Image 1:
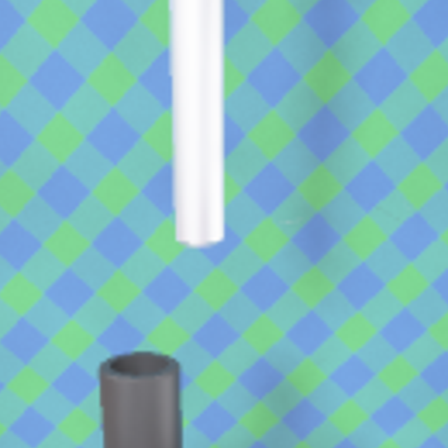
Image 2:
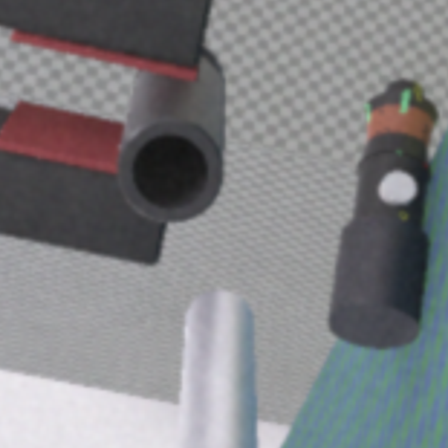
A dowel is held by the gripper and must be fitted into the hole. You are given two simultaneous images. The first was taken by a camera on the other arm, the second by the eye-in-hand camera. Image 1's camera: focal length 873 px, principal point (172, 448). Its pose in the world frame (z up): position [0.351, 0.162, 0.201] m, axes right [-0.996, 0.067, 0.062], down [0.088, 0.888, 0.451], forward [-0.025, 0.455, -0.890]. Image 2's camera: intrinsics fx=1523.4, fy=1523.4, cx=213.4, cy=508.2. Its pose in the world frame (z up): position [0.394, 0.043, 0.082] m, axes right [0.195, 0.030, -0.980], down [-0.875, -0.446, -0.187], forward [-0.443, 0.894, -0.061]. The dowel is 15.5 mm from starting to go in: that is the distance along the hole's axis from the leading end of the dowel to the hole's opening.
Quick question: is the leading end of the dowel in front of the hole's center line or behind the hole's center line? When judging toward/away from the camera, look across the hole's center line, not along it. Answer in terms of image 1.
behind

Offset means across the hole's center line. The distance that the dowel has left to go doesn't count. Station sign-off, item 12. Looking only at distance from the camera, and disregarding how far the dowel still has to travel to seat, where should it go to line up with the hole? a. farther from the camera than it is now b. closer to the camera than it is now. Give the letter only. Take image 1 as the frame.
b
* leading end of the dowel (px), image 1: (200, 242)
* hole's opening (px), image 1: (139, 364)
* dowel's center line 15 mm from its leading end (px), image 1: (198, 133)
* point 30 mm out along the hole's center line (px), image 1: (129, 145)
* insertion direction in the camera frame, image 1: [0.03, 0.90, 0.43]
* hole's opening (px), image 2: (170, 172)
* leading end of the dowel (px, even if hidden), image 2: (220, 319)
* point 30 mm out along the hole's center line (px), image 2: (159, 267)
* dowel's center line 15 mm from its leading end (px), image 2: (219, 378)
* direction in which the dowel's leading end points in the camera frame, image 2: [0.01, -0.49, 0.87]
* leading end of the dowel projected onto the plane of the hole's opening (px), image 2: (220, 267)
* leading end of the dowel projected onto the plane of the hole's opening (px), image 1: (201, 344)

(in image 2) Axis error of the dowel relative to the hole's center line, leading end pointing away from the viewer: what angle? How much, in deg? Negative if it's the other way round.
0
